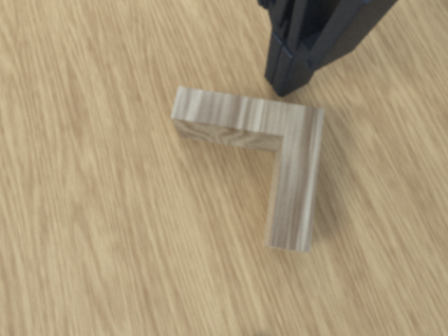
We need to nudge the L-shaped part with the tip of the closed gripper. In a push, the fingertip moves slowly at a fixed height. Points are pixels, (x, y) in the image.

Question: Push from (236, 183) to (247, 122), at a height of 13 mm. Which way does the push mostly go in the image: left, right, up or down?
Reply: up

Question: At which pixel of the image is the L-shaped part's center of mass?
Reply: (264, 152)

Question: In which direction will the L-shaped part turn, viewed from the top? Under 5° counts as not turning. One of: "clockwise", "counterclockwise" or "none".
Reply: clockwise
